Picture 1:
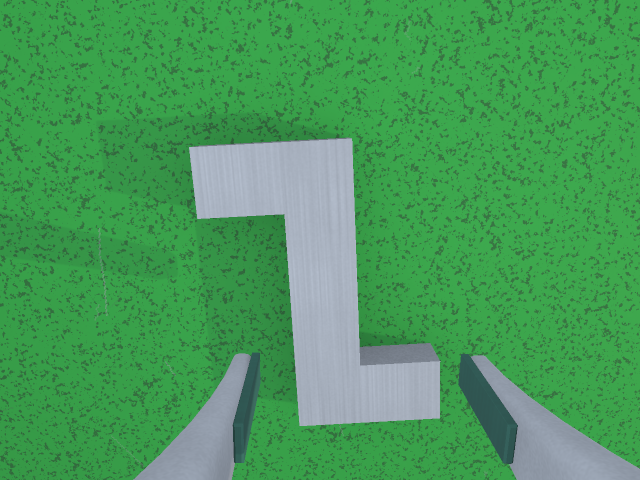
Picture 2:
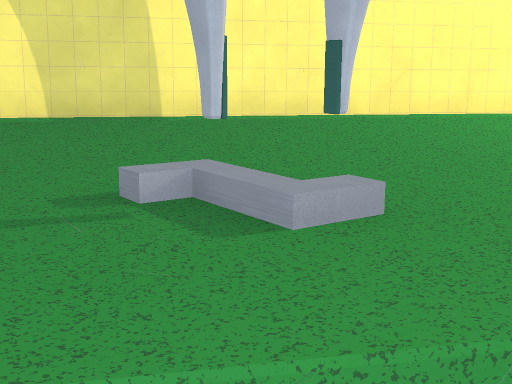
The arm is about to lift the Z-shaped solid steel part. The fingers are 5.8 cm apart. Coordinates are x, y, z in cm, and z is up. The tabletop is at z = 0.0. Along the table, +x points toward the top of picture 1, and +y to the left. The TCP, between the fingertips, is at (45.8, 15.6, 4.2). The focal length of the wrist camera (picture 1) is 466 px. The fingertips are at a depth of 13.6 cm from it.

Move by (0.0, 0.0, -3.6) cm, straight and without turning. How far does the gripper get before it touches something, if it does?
All the way

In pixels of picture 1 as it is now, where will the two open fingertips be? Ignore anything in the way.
(271, 318) and (429, 319)

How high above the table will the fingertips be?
0.6 cm

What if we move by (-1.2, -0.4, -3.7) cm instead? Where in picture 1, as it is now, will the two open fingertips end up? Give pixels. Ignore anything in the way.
(283, 347) and (437, 348)

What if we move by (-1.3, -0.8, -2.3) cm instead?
(290, 368) and (457, 369)
